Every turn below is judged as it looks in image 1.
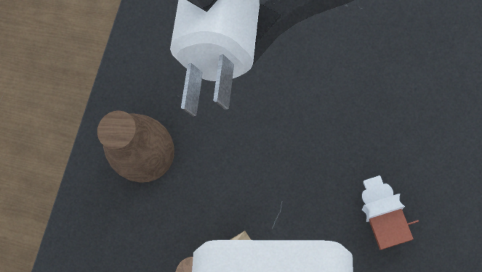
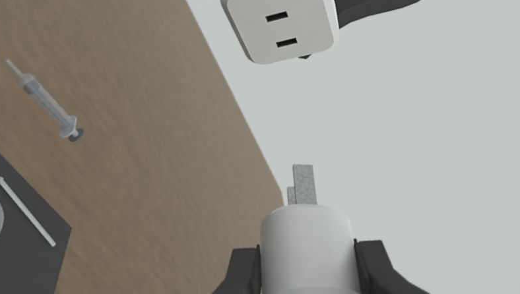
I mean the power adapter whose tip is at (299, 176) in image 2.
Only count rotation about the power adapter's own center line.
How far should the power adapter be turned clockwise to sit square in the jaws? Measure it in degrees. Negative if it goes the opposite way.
12
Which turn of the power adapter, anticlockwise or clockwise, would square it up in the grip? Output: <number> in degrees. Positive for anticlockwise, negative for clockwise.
-12
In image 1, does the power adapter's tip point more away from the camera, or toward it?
toward
